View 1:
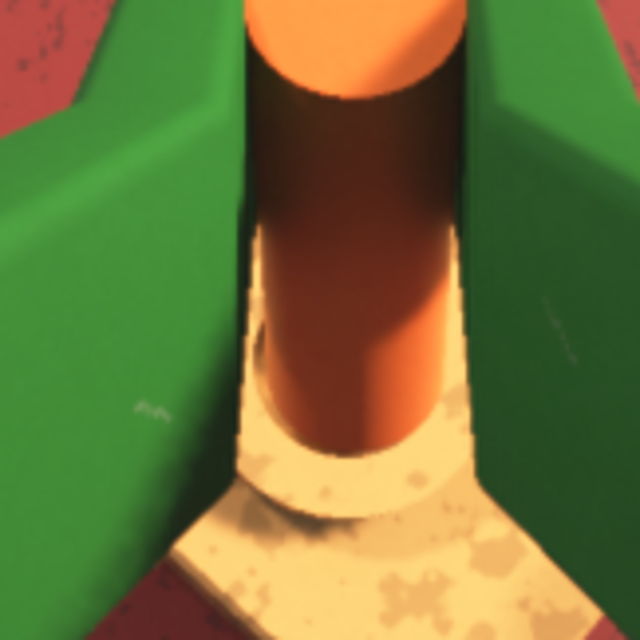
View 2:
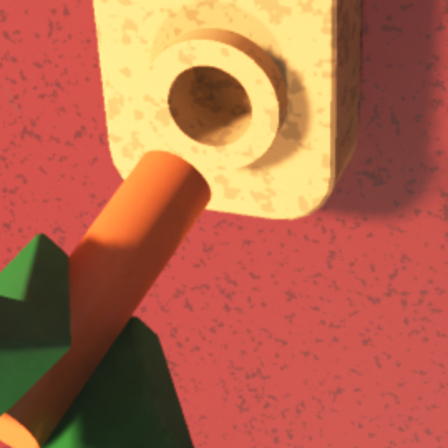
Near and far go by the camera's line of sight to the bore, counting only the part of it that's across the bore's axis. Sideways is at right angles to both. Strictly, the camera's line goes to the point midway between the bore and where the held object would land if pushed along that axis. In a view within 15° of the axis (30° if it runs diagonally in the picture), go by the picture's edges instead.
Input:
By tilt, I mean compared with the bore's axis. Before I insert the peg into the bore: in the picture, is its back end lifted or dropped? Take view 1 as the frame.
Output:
Lifted

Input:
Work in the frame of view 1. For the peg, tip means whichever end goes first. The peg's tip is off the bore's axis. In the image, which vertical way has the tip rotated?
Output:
Down

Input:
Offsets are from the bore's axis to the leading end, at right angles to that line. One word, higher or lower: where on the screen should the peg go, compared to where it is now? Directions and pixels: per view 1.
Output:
higher

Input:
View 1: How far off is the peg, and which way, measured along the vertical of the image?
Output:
2.2 mm toward the bottom

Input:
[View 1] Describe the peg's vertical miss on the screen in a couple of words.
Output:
Too far down

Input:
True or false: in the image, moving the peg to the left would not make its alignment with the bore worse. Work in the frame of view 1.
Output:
False

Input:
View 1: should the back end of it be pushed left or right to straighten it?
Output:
right

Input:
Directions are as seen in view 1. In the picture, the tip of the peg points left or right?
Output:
right
